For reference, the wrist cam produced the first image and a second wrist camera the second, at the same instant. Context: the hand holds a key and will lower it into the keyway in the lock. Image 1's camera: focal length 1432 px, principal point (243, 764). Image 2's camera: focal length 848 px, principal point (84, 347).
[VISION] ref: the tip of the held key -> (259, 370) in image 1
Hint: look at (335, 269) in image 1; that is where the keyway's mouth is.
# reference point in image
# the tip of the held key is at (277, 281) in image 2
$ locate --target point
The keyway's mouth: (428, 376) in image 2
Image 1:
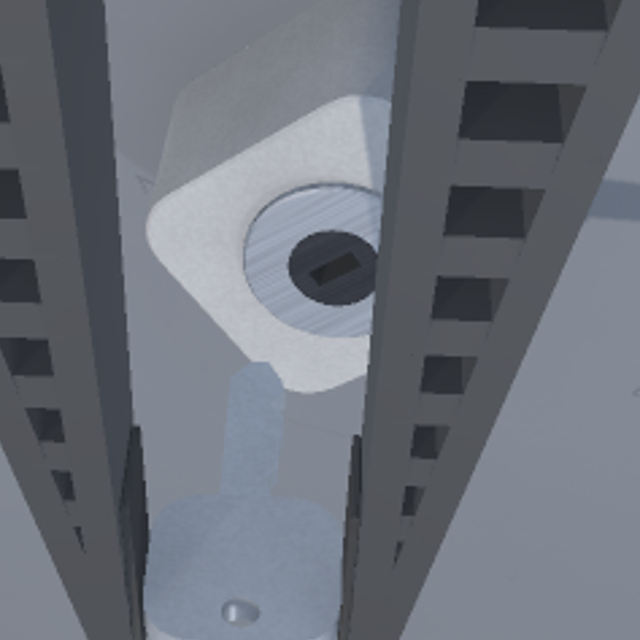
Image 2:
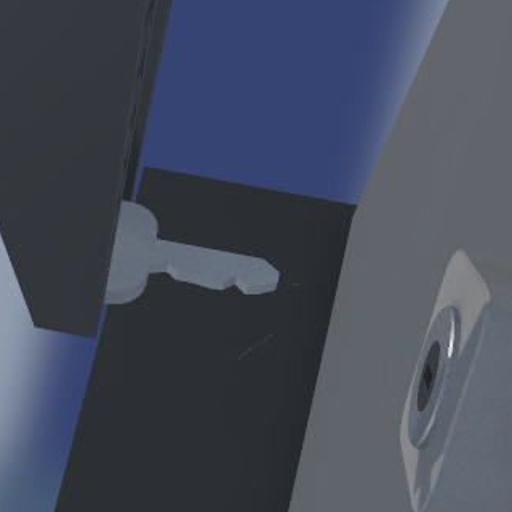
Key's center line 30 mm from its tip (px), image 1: (245, 560)
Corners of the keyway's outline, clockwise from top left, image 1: (308, 272), (350, 251), (362, 265), (319, 286)
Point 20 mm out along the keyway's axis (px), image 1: (319, 378)
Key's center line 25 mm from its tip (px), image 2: (136, 254)
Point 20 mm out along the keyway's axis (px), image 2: (311, 350)
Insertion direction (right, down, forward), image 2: [0.96, 0.22, -0.20]
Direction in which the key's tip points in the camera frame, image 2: [0.97, 0.20, -0.10]
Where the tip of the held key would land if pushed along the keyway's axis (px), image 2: (447, 316)
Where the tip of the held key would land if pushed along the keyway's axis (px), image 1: (287, 209)
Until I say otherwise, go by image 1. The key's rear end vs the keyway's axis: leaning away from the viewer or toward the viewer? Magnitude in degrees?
Toward, 4°
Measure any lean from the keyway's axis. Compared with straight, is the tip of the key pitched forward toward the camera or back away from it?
The tip is pitched back away from the camera.
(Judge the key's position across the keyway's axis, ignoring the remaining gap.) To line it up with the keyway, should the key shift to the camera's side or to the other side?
the other side
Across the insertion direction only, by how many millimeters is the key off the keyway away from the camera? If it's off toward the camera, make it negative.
-8 mm
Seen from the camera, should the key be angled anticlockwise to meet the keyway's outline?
Yes
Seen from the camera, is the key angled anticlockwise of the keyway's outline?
No
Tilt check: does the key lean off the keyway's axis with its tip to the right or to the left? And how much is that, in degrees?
Left, 4°
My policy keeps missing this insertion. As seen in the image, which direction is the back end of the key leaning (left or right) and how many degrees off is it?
Right, 4 degrees
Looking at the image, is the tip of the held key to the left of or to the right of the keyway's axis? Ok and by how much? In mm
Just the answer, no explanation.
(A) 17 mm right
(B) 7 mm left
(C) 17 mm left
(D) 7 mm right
B
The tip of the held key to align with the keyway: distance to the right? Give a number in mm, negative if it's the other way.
7
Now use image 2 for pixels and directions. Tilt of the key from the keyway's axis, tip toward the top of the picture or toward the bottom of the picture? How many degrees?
Up, 1°
